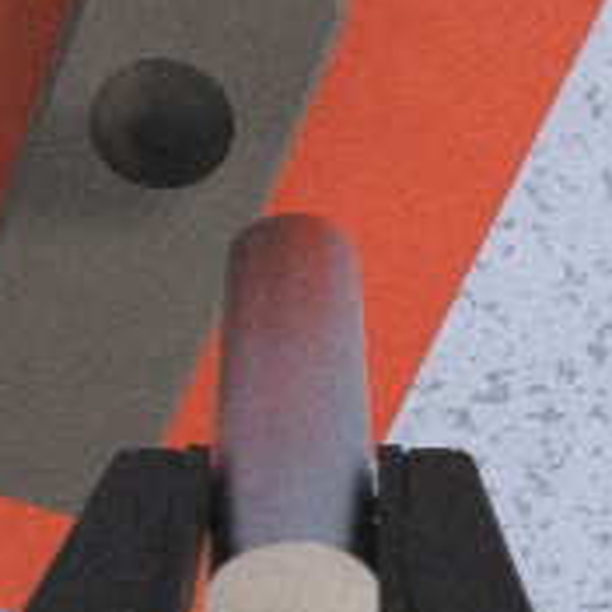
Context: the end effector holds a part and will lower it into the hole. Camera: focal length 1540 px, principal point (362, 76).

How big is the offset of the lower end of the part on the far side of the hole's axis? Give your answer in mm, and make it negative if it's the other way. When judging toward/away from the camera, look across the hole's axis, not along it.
5.5
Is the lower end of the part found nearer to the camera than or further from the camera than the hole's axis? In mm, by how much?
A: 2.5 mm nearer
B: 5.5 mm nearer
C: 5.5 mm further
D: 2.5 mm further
C
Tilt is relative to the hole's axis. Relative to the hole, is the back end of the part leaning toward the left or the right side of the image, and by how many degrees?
Toward the right side, 2 degrees
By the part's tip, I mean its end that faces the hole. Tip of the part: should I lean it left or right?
Right.
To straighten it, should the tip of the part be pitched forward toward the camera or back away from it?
The tip should be pitched back away from the camera.
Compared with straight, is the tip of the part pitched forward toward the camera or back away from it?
The tip is pitched forward toward the camera.
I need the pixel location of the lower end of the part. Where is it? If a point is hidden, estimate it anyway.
(292, 268)
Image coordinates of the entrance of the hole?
(161, 125)
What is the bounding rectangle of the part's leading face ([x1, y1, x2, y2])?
[224, 212, 359, 321]
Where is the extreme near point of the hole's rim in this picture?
(169, 59)
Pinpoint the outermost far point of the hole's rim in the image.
(154, 188)
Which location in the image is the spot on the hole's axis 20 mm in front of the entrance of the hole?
(142, 206)
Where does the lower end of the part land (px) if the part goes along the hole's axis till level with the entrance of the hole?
(296, 183)
